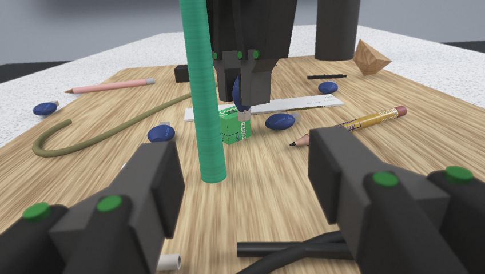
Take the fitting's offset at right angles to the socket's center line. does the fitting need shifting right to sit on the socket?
no

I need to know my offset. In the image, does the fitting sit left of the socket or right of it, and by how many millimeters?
Right of it, 10 mm

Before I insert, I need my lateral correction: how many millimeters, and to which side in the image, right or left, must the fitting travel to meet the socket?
10 mm, left

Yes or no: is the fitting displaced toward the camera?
Yes

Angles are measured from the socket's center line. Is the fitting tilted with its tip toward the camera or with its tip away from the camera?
It's tilted 9° with its tip toward the camera.

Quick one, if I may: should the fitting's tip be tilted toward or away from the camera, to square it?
Away
